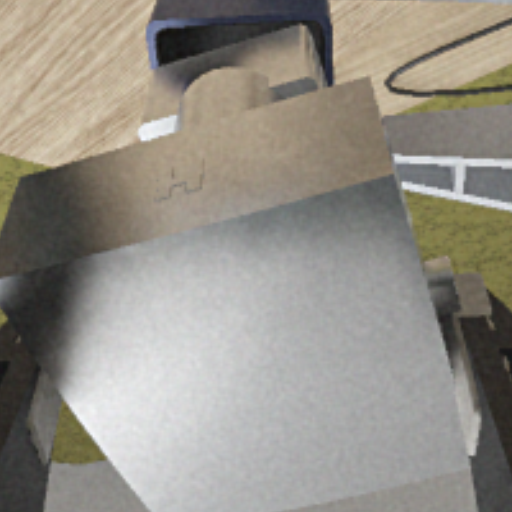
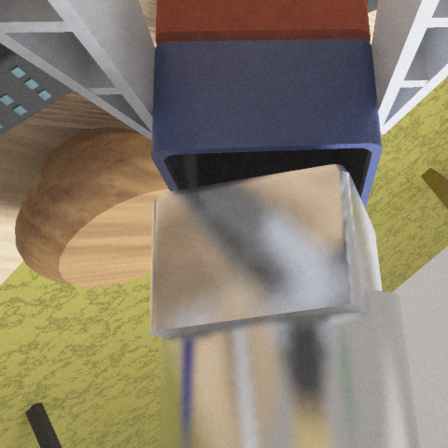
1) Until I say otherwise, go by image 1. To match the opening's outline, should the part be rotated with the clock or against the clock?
with
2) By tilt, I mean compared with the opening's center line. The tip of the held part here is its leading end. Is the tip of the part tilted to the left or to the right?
The tip is tilted to the left.
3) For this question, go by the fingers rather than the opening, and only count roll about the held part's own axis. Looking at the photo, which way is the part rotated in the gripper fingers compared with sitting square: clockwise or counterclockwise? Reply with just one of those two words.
counterclockwise
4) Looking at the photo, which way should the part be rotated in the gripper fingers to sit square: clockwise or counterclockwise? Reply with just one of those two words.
clockwise
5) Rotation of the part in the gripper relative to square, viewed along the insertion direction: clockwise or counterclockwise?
Counterclockwise
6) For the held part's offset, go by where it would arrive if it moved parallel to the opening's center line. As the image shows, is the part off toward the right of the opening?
Yes
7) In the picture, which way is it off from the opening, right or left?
right
